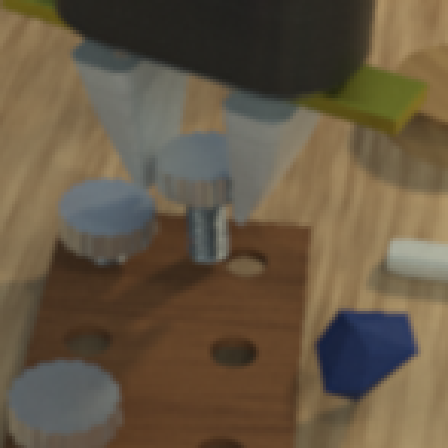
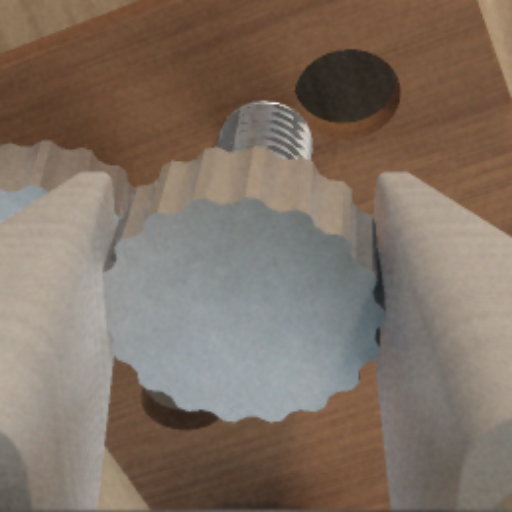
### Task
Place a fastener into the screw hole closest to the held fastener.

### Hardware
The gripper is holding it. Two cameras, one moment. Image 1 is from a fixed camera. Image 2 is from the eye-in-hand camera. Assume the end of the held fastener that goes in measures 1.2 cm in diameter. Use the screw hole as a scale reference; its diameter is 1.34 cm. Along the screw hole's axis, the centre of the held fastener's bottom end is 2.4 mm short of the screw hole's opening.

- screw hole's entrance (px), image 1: (245, 261)
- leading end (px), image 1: (207, 253)
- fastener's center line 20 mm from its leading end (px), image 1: (205, 196)
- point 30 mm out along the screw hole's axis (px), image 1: (249, 180)
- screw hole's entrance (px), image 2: (347, 95)
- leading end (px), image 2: (266, 138)
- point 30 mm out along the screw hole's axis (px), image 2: (371, 249)
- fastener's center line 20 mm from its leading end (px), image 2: (252, 233)
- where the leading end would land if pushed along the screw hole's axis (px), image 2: (266, 128)
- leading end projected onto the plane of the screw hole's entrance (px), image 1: (207, 259)

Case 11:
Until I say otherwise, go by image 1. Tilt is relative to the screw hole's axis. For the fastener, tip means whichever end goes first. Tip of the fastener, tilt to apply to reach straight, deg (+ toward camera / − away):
-5°

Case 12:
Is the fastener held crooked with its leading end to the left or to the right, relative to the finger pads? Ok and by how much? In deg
right, 6°

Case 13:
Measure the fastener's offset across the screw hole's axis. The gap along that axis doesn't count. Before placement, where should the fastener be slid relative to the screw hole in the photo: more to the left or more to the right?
It should be slid more to the right.

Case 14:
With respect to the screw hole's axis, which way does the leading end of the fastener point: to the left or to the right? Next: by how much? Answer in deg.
right, 4°

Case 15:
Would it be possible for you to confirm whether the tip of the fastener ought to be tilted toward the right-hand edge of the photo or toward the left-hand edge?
It ought to be tilted toward the left-hand edge.

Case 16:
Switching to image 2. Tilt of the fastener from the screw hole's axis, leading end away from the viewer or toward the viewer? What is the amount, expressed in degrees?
away, 3°

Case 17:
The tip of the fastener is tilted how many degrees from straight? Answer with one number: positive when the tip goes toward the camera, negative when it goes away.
-3°

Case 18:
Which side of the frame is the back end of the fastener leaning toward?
Left

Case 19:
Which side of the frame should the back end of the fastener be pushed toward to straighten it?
Right
